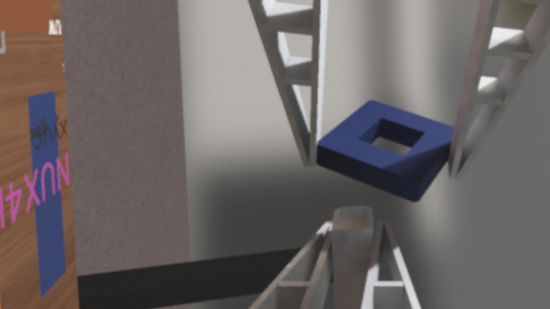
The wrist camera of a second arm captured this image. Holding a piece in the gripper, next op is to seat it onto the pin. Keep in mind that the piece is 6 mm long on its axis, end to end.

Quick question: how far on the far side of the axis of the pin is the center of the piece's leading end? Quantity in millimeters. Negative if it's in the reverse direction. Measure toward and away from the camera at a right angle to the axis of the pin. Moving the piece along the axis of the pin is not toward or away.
13

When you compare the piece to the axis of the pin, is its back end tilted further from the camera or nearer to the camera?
Nearer

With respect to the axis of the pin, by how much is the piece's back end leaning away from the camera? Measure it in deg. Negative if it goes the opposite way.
-13

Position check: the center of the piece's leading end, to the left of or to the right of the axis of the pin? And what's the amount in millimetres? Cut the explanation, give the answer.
10 mm right

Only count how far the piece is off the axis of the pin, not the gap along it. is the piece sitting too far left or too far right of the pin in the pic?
too far right

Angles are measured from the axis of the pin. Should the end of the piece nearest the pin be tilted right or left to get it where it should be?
right

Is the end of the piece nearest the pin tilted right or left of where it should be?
left

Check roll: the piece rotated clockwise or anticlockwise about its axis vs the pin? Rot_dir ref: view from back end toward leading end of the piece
Clockwise

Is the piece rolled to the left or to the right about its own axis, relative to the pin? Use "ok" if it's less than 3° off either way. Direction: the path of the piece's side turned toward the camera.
Left

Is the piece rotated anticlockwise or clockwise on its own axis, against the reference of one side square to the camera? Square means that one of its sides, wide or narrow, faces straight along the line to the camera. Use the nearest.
Clockwise

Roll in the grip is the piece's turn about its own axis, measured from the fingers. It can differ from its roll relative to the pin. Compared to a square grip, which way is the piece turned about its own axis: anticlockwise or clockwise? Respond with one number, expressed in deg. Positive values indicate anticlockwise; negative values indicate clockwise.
-25

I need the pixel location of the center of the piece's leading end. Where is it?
(389, 155)

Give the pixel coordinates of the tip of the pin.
(352, 212)

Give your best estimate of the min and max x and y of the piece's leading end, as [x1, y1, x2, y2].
[313, 117, 457, 204]

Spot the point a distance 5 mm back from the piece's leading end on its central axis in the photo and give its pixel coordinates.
(391, 139)

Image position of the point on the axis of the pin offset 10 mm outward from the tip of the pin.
(351, 173)

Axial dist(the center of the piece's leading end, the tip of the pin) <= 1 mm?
No

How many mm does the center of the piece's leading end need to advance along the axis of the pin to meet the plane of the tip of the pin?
9 mm

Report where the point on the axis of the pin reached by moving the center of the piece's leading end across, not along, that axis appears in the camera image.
(351, 177)

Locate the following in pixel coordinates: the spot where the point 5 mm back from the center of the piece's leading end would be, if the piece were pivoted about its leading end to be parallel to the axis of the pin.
(389, 137)

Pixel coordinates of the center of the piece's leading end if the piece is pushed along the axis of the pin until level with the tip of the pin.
(390, 187)
